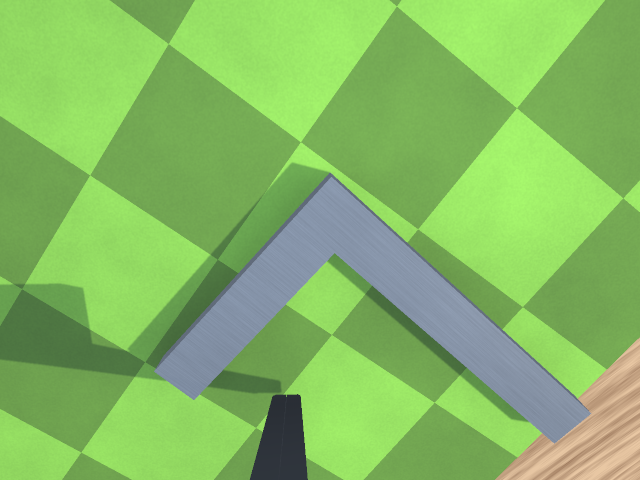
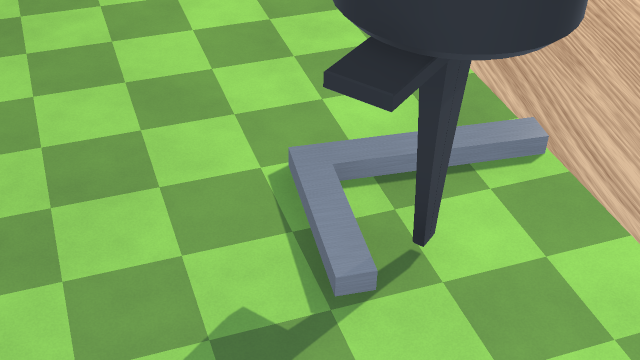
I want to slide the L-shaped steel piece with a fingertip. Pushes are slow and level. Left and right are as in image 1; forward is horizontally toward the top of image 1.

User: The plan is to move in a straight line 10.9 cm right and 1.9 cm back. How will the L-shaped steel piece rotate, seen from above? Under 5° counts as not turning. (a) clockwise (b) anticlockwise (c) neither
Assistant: c

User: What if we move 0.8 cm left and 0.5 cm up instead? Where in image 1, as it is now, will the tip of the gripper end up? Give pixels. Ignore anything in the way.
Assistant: [262, 409]
